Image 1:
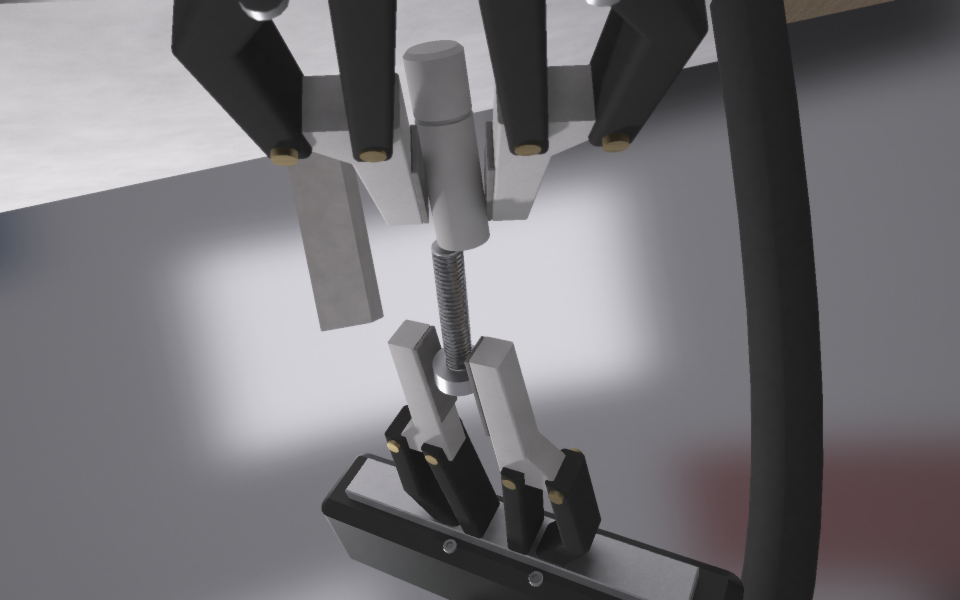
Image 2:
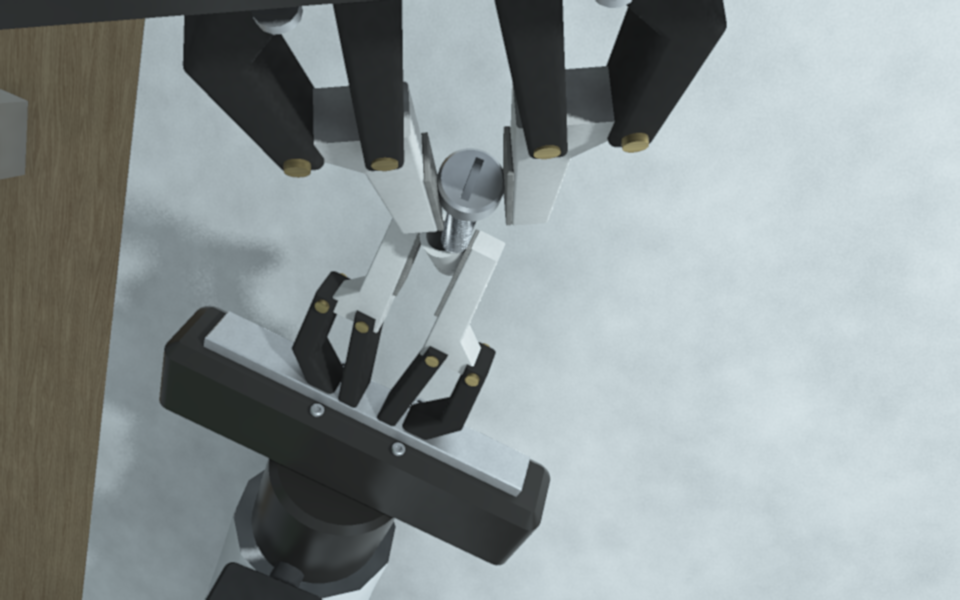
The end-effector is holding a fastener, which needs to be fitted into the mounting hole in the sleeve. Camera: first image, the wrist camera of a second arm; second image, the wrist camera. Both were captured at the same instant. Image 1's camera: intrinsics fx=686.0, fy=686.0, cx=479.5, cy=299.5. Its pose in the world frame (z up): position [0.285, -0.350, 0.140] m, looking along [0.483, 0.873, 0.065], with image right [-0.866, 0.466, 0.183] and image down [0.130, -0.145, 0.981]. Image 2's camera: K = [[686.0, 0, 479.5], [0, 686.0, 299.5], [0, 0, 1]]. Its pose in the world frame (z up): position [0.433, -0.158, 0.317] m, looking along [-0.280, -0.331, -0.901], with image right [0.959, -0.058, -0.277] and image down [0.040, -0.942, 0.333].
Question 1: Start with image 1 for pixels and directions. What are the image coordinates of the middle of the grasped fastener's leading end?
[446, 245]
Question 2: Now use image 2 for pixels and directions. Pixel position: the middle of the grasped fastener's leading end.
[454, 240]
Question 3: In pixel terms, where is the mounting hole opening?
[441, 235]
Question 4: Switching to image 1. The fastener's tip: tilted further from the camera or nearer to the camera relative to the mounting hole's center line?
nearer
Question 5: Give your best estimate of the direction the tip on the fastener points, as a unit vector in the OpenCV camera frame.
[-0.05, -0.74, -0.67]
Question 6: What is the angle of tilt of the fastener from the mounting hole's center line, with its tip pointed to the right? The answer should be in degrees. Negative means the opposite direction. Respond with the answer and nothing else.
+3.4
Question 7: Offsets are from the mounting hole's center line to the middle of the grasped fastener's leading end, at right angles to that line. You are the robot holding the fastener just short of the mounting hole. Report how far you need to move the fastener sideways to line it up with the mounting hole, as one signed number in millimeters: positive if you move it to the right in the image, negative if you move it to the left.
+4.3 mm
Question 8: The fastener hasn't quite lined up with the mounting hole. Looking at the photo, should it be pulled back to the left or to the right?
It should be pulled back to the right.
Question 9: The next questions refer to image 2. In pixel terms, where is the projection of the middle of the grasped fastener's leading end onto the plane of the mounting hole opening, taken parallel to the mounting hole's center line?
[455, 241]
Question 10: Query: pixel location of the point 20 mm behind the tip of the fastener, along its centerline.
[460, 219]
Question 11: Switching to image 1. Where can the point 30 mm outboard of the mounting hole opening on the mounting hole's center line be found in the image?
[479, 337]
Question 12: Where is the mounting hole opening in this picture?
[463, 238]
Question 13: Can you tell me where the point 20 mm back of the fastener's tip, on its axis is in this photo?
[453, 306]
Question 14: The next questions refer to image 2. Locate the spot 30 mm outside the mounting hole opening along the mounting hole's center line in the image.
[432, 213]
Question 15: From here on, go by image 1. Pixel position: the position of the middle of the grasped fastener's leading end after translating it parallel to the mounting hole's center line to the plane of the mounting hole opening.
[445, 240]
